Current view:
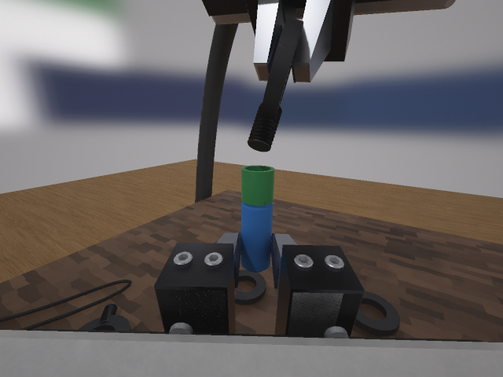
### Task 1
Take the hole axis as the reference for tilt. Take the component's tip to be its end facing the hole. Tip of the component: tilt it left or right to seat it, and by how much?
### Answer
Right by 15°

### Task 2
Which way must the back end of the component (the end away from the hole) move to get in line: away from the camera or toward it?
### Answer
Toward it
